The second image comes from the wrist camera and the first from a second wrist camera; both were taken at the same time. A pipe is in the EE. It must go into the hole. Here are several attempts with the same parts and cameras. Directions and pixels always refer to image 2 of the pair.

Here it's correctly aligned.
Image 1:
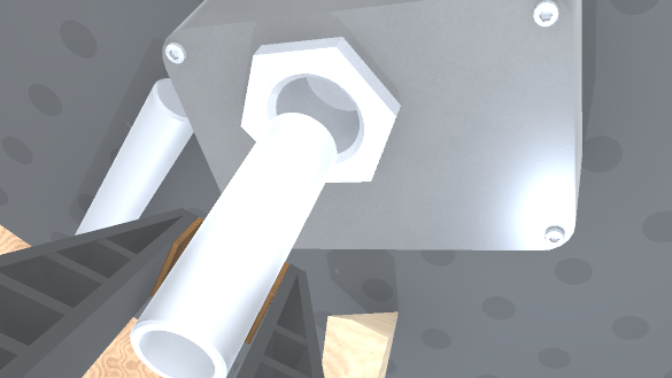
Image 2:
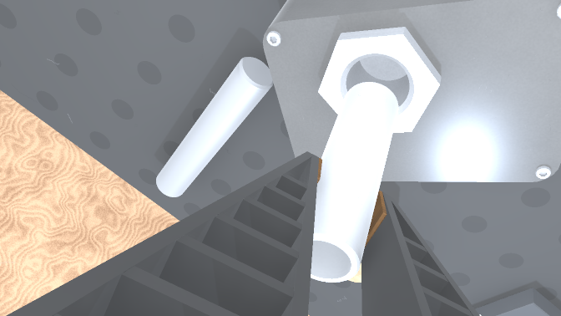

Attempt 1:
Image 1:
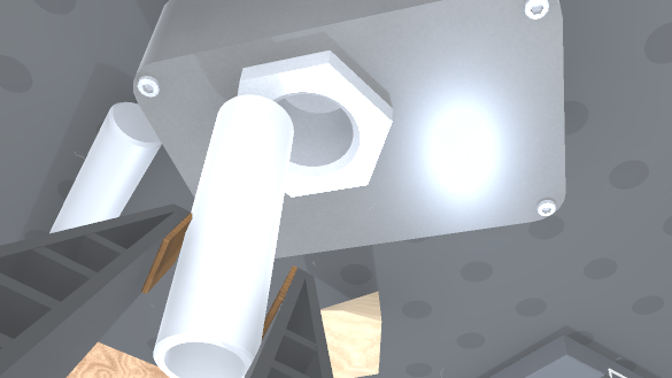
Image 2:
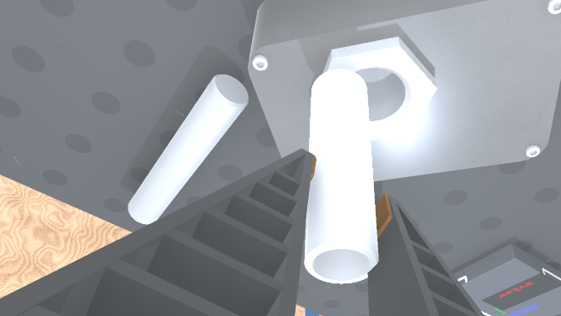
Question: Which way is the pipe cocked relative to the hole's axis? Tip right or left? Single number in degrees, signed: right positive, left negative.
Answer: 0
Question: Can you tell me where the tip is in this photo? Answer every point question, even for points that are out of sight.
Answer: x=339, y=92
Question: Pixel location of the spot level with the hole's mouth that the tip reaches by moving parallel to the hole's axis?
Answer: x=339, y=84

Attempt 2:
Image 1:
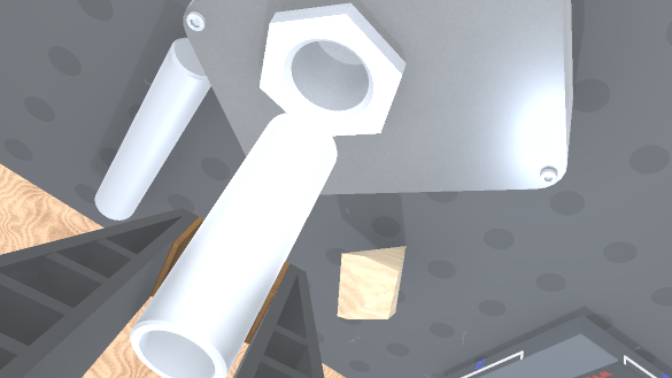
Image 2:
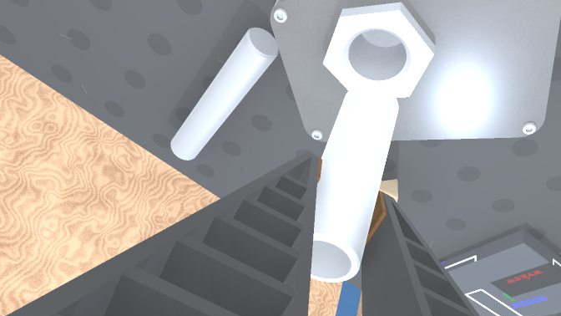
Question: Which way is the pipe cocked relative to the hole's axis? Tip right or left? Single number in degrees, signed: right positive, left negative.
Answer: 3
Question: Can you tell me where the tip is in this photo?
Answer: x=370, y=106
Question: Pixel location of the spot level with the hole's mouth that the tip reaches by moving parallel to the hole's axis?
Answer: x=384, y=47

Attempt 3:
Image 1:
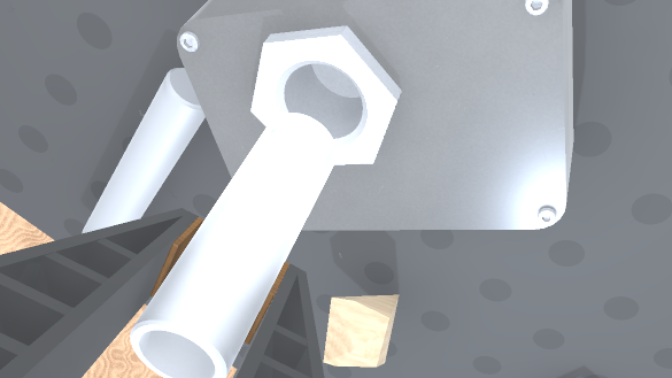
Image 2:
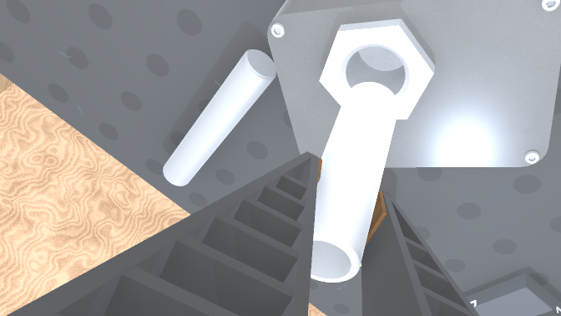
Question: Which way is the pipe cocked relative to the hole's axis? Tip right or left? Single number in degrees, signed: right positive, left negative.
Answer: 0
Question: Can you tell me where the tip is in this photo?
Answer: x=370, y=106
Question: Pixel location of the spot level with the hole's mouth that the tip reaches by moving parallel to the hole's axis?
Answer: x=382, y=70
